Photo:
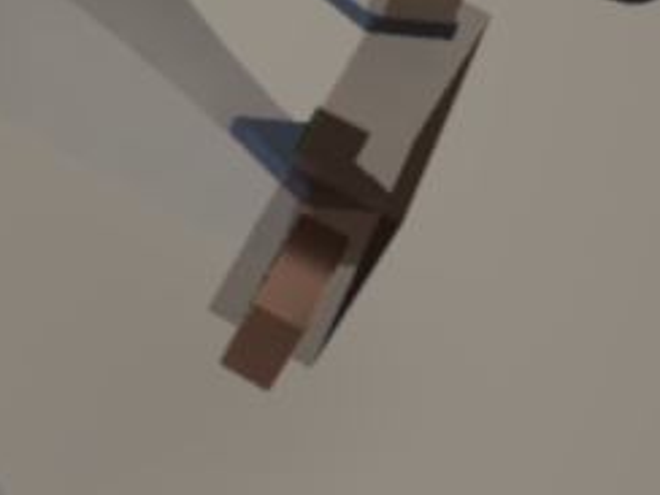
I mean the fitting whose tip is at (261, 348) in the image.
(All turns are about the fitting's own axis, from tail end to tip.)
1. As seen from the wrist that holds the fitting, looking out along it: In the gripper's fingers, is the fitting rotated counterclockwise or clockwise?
Counterclockwise

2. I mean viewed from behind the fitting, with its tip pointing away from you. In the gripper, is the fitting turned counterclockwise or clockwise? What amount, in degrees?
Counterclockwise, 9 deg

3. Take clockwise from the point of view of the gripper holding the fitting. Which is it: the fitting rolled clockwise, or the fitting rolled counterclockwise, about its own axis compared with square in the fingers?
Counterclockwise

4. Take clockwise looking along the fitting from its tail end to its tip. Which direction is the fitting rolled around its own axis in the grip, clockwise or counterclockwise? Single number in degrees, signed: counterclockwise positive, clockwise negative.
9
